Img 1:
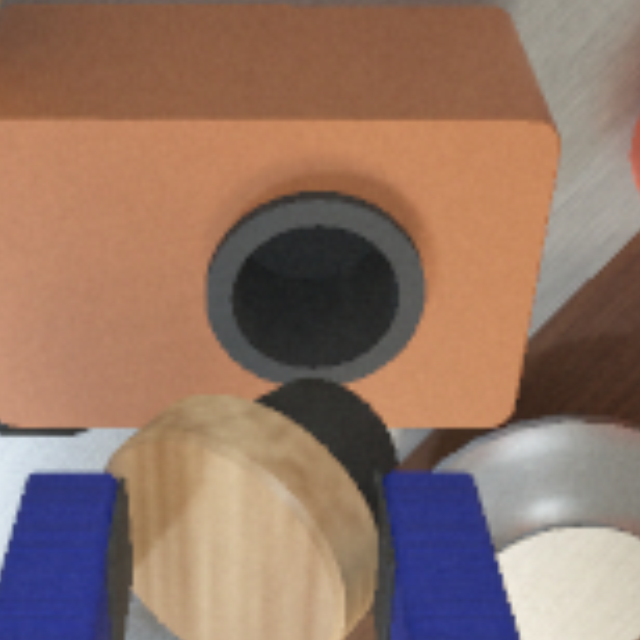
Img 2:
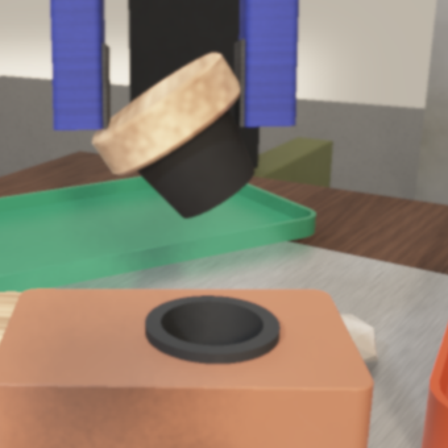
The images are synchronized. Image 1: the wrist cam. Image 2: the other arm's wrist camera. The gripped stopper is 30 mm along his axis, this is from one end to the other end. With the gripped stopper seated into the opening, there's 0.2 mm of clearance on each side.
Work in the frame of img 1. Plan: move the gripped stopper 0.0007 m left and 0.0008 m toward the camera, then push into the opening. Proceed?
Not yet. Tilt the gripped stopper's back end 33° right and 6° away from the camera, pivoting on its leading end. Then make that move, and push it straight in.
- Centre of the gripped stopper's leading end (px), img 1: [330, 444]
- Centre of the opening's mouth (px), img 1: [315, 300]
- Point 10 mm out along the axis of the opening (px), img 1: [317, 335]
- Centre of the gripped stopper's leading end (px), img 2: [217, 193]
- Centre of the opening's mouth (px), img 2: [211, 322]
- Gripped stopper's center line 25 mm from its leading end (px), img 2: [163, 111]
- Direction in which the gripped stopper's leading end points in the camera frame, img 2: [0.57, 0.80, 0.20]
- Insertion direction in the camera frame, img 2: [0.04, 0.94, 0.33]
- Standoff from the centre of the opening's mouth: 0.0364 m
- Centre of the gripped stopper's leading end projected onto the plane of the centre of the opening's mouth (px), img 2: [214, 323]
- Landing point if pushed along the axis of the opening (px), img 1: [320, 304]
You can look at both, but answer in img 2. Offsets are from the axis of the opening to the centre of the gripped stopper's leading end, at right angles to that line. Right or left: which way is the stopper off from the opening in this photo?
It's off to the right.
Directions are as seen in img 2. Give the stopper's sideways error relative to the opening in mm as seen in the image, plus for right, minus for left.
+0.9 mm
